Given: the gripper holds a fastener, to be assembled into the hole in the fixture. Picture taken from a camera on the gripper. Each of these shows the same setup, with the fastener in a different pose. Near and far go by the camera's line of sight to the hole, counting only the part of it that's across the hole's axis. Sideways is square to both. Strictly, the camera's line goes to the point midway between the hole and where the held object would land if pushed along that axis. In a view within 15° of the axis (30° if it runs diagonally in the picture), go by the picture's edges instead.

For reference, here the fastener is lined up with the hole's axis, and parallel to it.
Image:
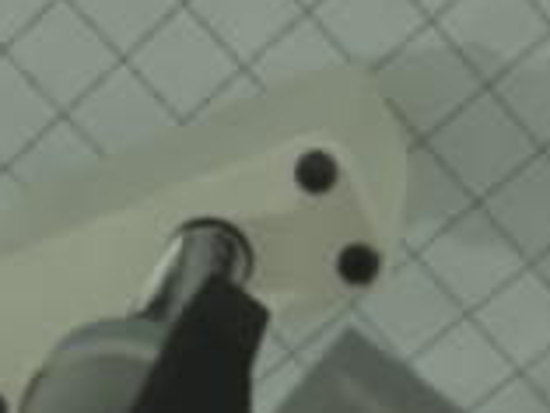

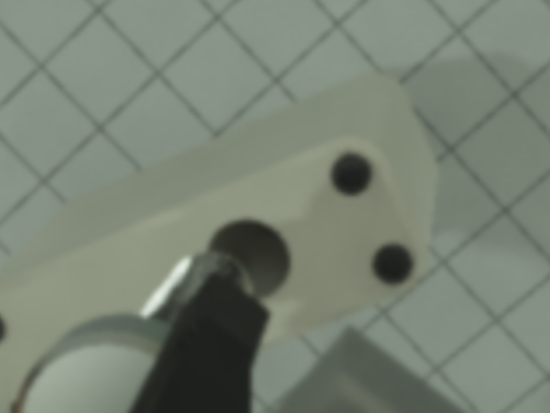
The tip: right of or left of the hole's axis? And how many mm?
3 mm left
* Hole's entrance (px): (248, 260)
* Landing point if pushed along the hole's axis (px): (222, 273)
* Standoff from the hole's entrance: 8 mm
